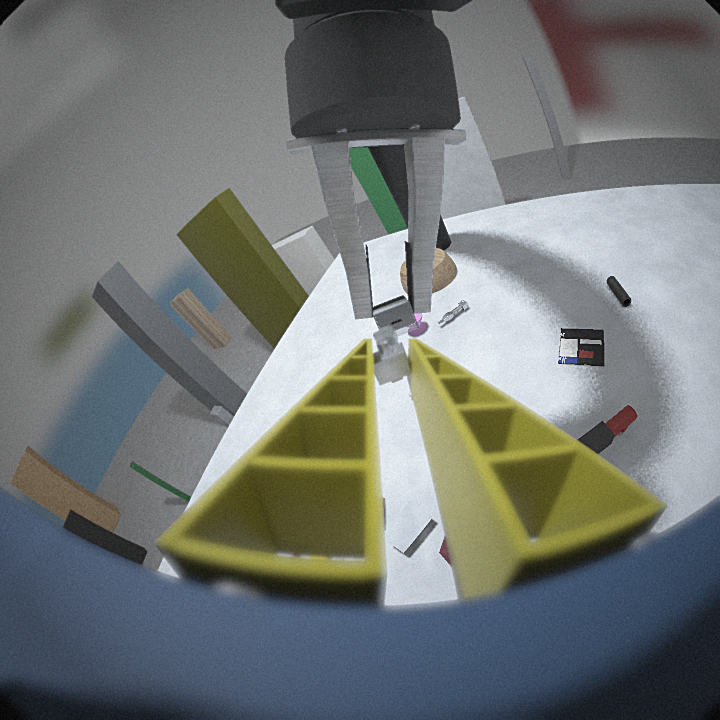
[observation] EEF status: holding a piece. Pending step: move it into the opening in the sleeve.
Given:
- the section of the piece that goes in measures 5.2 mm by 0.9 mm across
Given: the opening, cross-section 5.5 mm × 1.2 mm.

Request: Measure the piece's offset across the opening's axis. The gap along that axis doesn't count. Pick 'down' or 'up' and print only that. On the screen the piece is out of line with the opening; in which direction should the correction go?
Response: up
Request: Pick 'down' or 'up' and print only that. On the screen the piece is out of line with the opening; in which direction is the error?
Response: down
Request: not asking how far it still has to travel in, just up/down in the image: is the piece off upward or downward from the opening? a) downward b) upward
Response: a
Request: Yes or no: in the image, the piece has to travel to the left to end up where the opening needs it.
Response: No
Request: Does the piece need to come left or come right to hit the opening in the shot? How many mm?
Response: Right, 6.5 mm
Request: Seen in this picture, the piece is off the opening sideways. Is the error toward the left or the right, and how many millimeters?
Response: Toward the left, 6.5 mm
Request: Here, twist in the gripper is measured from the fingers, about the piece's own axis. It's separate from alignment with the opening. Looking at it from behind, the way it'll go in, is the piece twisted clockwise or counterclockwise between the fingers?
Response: counterclockwise
